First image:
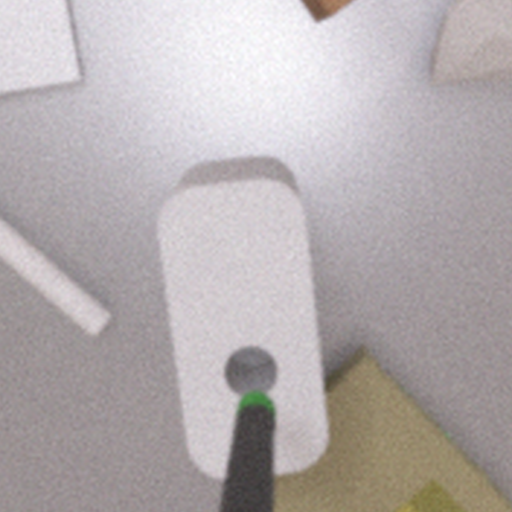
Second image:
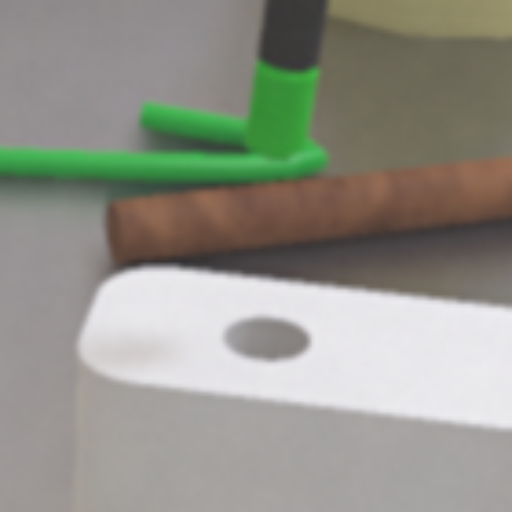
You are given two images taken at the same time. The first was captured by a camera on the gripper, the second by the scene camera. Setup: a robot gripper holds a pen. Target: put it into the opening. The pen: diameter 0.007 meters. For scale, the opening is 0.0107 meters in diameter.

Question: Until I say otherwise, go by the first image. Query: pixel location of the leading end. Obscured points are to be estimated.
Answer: (256, 409)
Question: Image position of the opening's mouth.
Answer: (251, 372)
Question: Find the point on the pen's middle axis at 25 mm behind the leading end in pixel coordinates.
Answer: (253, 441)
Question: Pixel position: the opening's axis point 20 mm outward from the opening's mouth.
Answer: (250, 400)
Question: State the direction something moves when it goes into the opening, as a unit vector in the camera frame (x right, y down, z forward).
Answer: [0.00, -0.27, 0.96]
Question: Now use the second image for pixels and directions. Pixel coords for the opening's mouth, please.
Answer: (266, 338)
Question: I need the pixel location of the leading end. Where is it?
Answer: (273, 150)
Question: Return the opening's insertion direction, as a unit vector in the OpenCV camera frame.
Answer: [-0.04, 0.77, 0.64]
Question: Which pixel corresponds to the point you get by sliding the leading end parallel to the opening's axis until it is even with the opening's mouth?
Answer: (260, 342)
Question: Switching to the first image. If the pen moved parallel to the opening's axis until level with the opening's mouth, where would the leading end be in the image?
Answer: (256, 374)
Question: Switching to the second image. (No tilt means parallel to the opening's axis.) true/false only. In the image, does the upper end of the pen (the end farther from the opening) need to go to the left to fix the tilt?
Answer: true
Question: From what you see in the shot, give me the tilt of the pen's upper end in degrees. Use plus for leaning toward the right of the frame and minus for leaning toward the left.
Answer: 5°
